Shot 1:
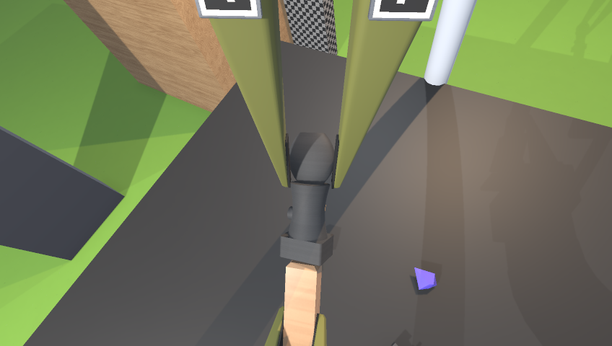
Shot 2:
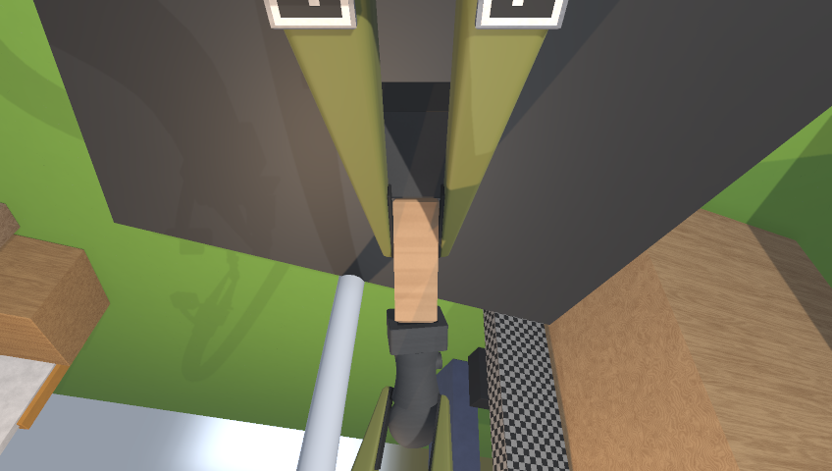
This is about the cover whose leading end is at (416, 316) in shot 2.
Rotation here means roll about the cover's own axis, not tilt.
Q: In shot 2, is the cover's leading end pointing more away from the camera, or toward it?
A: toward
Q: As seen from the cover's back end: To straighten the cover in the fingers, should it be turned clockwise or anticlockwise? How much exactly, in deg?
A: anticlockwise, 24 degrees
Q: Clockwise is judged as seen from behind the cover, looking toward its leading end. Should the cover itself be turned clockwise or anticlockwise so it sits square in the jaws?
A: anticlockwise
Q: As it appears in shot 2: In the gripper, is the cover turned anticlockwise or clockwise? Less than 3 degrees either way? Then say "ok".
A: anticlockwise
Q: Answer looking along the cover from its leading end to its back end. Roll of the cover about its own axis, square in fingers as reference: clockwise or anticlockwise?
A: anticlockwise
